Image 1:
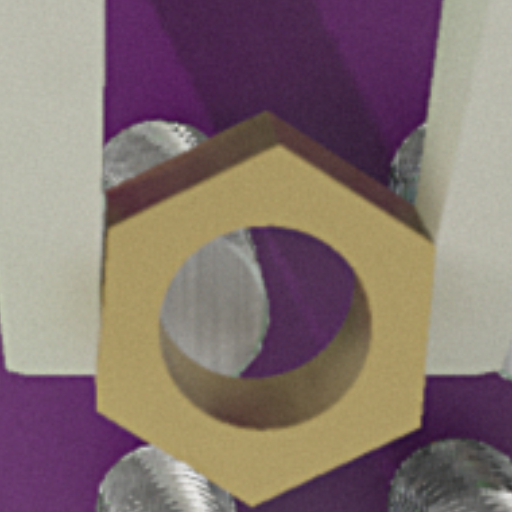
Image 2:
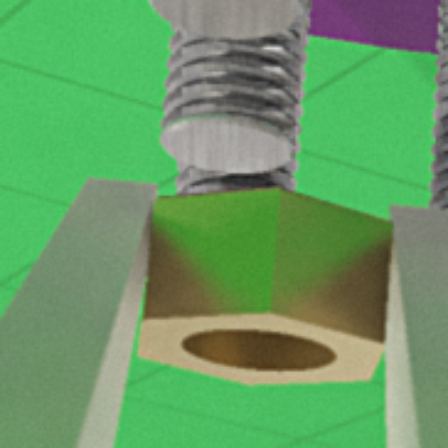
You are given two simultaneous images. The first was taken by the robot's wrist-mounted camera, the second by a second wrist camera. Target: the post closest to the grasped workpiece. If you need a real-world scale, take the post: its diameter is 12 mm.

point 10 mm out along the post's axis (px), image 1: x=187, y=350
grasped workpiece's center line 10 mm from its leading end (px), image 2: x=259, y=348
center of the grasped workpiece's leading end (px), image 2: x=269, y=228
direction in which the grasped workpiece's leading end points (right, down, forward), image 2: [0.08, -0.90, 0.43]
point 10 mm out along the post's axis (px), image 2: x=215, y=260
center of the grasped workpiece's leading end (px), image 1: x=253, y=282
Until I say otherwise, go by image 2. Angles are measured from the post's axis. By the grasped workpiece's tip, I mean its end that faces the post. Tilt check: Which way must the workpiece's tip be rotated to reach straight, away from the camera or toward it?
The tip must be rotated 3° away from the camera.
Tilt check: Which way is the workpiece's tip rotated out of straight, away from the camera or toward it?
The tip is rotated 3° toward the camera.
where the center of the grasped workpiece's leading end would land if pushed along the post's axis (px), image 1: x=245, y=254
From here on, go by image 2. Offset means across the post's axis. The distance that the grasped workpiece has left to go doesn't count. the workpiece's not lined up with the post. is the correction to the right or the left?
to the left
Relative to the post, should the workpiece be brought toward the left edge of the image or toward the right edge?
It should be brought toward the left edge.
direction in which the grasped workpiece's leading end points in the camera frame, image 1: [0.00, -0.26, 0.97]
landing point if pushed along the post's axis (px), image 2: x=277, y=135
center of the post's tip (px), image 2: x=226, y=149
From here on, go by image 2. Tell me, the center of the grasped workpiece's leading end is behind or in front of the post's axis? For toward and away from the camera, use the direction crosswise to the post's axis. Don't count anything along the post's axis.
in front
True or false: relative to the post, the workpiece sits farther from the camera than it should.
False
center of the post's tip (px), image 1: x=180, y=312
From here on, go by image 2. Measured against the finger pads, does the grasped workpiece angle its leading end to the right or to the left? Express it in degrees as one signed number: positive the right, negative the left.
0
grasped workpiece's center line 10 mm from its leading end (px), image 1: x=265, y=328
